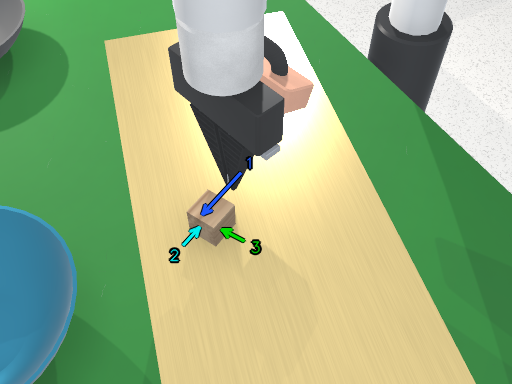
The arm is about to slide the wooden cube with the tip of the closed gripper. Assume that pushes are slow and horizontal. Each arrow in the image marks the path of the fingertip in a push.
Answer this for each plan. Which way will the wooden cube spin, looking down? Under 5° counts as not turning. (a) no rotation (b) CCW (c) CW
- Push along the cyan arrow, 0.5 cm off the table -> c
